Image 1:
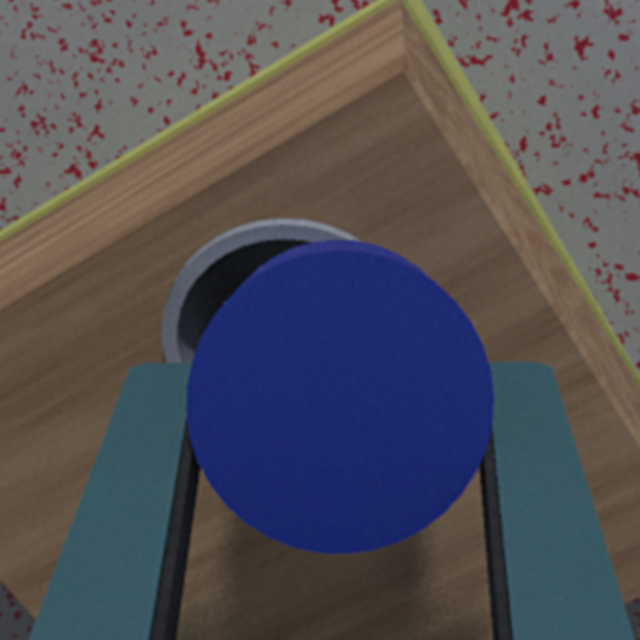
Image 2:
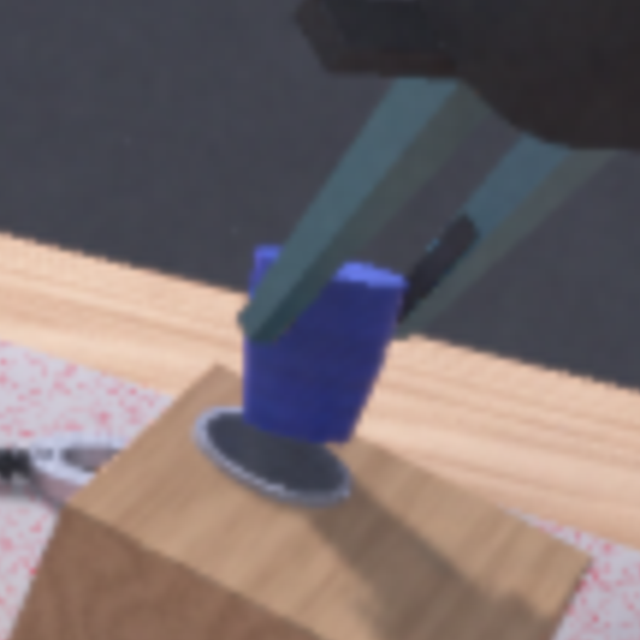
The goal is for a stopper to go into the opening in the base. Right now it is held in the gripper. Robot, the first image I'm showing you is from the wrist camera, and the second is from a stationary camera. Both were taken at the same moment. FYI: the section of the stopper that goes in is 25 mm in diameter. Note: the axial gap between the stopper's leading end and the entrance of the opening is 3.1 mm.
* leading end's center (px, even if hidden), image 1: [337, 335]
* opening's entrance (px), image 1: [288, 340]
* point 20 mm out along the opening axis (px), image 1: [272, 441]
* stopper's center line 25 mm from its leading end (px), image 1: [340, 393]
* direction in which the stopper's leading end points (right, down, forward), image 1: [-0.03, -0.06, 1.00]
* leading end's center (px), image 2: [296, 429]
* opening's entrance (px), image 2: [274, 452]
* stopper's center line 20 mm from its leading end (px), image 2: [321, 315]
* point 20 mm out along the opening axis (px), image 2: [318, 352]
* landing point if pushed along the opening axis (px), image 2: [290, 444]
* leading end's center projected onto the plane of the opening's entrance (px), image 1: [338, 322]
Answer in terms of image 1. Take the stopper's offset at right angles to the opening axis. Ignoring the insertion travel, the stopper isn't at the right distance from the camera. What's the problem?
It's too close to the camera.
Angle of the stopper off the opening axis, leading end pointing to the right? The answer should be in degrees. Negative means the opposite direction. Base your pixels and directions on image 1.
-1
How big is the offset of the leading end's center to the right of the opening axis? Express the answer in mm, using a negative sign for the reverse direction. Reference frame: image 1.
5.4
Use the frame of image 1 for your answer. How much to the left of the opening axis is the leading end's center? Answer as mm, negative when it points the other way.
-5.4
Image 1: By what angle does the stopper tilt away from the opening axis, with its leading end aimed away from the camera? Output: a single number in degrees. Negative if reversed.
18
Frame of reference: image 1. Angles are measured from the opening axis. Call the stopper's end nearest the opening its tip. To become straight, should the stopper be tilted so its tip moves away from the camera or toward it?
It should be tilted so its tip moves toward the camera.
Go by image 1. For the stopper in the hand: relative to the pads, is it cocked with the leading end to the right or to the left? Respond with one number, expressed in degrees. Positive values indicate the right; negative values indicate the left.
-3
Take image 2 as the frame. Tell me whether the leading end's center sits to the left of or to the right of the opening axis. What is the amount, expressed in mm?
right, 1.9 mm
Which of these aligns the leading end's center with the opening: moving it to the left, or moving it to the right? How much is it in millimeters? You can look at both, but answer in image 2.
left, 1.9 mm
